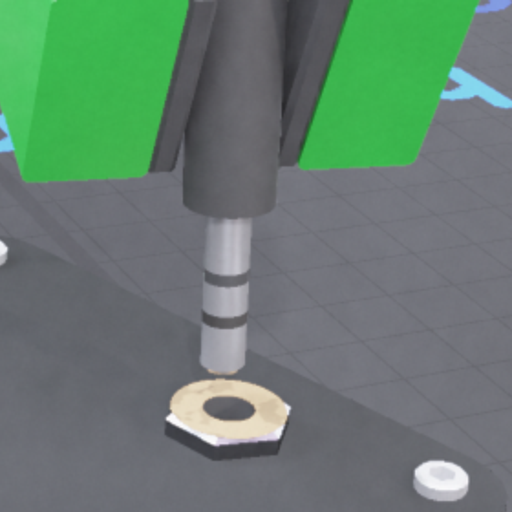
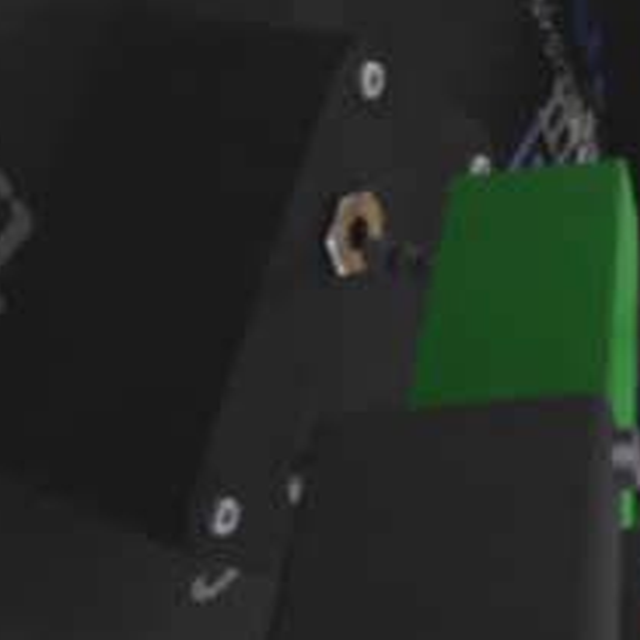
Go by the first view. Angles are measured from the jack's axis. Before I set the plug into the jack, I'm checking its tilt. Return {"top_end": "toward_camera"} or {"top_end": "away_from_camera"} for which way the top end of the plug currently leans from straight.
{"top_end": "away_from_camera"}
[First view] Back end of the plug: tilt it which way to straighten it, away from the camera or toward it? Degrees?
Toward the camera, 2°
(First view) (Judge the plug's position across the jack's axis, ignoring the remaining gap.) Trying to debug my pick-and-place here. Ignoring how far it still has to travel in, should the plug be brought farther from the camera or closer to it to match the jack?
Closer
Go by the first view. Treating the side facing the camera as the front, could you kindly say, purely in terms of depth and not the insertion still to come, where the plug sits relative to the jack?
Behind it
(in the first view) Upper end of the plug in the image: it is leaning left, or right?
left
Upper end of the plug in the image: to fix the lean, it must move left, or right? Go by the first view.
right
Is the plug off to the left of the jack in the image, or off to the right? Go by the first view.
It's off to the left.
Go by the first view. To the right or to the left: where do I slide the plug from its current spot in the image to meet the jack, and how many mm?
To the right, 1 mm
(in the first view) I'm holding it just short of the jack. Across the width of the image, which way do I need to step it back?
To the right.
